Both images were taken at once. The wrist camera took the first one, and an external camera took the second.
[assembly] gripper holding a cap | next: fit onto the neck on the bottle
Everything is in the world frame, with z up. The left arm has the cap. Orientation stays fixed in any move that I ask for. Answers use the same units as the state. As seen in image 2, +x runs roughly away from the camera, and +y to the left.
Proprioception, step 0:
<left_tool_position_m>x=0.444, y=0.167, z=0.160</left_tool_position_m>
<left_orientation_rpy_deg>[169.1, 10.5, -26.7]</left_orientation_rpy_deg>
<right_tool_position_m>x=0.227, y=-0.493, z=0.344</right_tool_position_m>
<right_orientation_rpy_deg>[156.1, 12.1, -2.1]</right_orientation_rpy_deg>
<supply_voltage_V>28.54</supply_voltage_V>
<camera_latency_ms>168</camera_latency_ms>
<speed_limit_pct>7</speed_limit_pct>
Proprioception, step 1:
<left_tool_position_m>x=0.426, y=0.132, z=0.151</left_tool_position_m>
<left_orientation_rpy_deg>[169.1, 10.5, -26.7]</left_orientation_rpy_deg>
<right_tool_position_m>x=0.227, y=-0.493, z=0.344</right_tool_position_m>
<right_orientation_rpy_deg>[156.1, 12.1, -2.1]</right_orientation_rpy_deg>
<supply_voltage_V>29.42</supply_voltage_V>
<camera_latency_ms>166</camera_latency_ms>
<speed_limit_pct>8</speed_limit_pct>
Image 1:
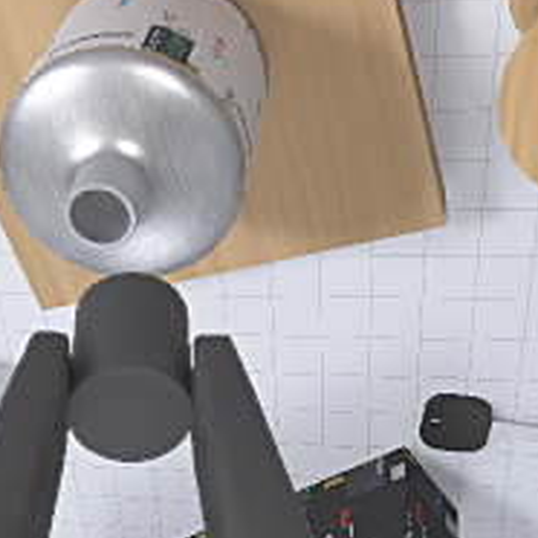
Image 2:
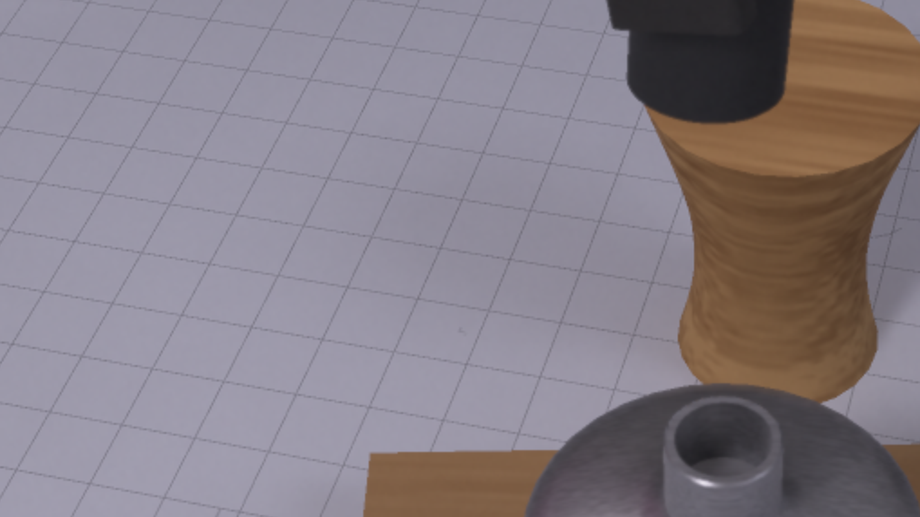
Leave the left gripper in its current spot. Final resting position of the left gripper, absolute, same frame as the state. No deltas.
x=0.426, y=0.132, z=0.151
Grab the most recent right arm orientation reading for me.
[156.1, 12.1, -2.1]
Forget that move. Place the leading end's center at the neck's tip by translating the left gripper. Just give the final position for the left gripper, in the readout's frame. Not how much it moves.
x=0.408, y=0.132, z=0.105
